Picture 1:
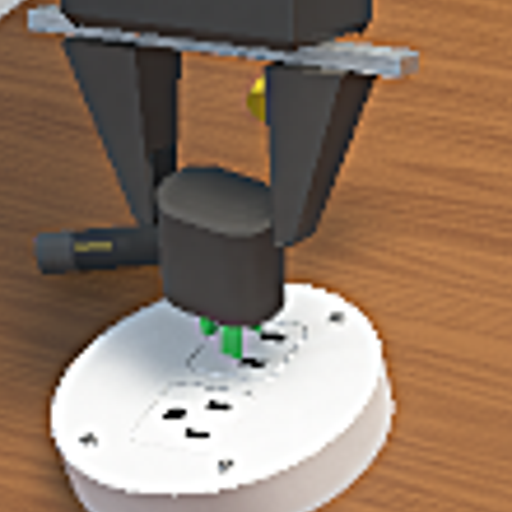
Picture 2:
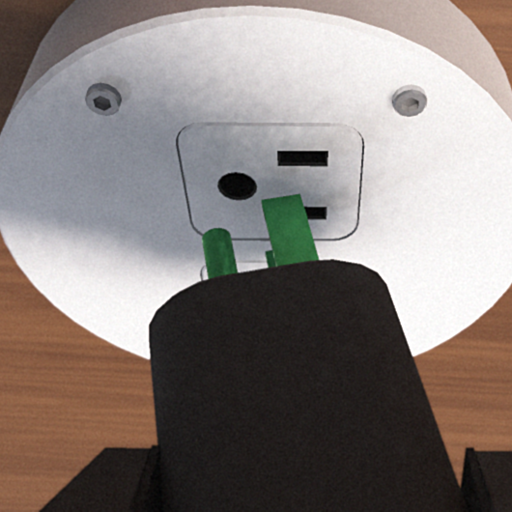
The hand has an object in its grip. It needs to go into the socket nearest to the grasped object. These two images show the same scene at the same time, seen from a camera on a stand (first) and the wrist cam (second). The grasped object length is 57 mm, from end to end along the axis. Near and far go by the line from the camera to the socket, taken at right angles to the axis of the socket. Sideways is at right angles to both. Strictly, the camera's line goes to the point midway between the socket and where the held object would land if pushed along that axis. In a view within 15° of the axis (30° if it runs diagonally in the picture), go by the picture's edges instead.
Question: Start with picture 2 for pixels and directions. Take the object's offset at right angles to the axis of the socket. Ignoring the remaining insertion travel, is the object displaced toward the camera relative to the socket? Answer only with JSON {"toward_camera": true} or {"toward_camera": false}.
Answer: {"toward_camera": false}

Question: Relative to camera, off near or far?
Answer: Far

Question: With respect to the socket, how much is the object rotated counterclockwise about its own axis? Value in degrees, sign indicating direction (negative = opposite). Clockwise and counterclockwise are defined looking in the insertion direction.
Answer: 0

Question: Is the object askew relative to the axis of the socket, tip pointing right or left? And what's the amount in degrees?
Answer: Left, 13°
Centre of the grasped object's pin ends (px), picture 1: (227, 337)
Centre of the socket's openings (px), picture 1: (248, 347)
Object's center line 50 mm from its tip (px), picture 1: (221, 213)
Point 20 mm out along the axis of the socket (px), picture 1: (233, 296)
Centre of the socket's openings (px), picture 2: (272, 186)
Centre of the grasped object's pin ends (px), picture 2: (251, 229)
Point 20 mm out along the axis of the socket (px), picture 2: (266, 280)
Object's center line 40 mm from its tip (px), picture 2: (300, 452)
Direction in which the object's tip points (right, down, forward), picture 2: [-0.21, -0.75, 0.63]
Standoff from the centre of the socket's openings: 0.006 m
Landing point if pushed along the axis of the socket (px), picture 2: (253, 202)
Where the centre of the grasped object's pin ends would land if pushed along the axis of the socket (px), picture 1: (232, 353)

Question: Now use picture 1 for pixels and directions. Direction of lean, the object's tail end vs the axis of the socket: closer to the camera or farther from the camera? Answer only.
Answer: Closer

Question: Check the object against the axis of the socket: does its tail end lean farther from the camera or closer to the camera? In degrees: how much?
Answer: Closer, 9°
